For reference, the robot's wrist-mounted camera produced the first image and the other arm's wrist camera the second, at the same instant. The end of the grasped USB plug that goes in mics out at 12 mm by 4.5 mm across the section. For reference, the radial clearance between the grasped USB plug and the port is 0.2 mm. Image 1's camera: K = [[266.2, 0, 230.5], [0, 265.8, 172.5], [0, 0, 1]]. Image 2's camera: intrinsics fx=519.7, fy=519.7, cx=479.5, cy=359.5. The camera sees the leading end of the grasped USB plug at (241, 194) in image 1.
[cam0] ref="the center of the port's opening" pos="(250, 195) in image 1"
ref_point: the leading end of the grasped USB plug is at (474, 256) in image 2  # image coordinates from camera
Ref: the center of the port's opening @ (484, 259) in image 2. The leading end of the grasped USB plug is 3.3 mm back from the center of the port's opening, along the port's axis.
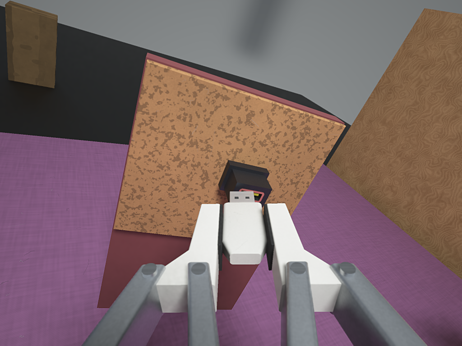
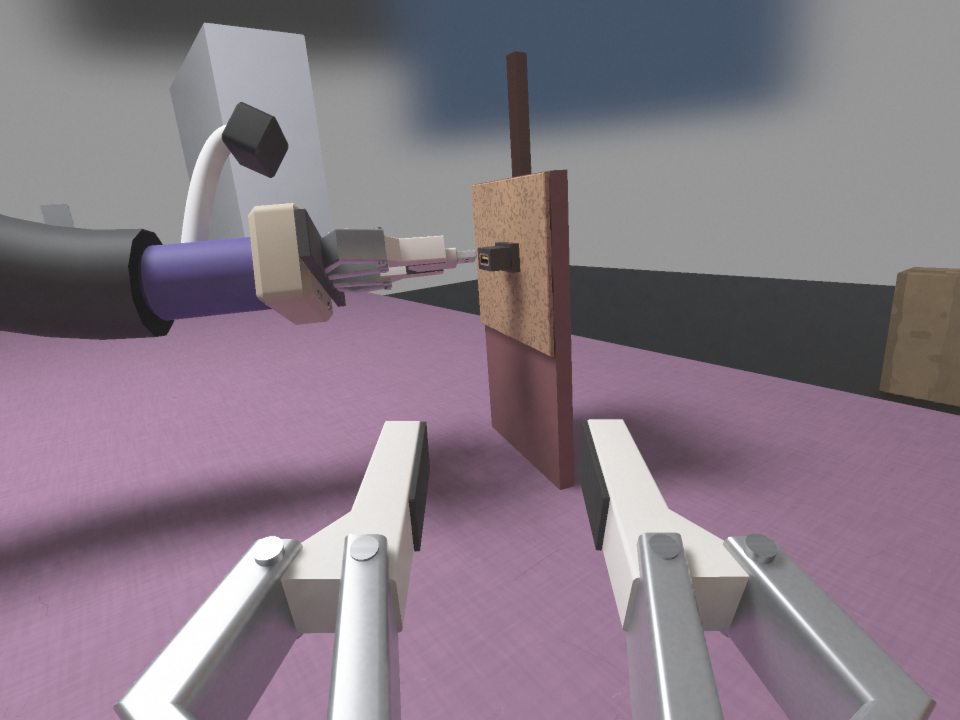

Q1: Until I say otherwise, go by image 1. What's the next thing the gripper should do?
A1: Swing the grasped USB plug's back end 9.5° right and 6.9° farther from the camera, pivoting on its tip. Turn it 20.9° clockwise, as seen from its back end. Shift the grasped USB plug 4 mm right and 6 mm farther from the camera. Then push it straight in.
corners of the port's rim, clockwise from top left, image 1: (241, 190), (262, 194), (258, 201), (238, 197)
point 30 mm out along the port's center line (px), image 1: (267, 237)
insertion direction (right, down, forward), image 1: [-0.19, -0.55, 0.81]
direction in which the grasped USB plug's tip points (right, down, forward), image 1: [0.00, -0.51, 0.86]
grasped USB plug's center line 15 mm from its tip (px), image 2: (451, 258)
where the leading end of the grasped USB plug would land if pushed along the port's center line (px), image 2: (479, 255)
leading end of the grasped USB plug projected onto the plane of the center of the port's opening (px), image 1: (240, 190)
